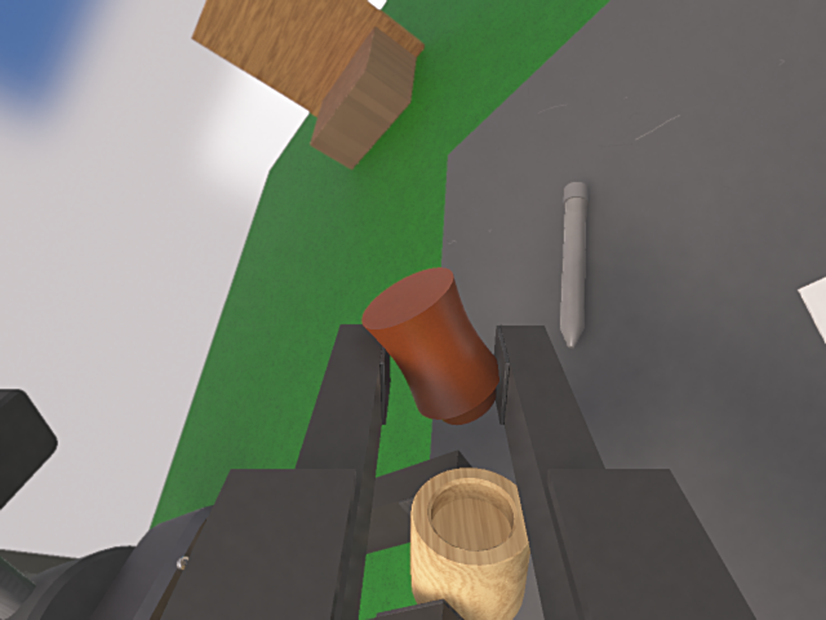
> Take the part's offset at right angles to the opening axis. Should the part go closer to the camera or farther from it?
Closer
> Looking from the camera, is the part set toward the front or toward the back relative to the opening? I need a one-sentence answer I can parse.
It is set toward the back.
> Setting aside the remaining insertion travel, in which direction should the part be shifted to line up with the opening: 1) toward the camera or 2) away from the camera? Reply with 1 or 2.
1
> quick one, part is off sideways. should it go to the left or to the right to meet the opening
to the right
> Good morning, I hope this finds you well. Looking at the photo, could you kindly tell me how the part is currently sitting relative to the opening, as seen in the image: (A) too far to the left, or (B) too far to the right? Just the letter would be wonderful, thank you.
A
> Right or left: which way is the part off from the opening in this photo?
It's off to the left.
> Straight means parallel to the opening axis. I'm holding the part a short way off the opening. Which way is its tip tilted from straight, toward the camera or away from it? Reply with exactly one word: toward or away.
away
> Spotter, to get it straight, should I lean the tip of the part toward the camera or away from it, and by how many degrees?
Toward the camera, 4°
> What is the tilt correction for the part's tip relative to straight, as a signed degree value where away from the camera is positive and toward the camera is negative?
-4°
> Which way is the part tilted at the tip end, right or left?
Right
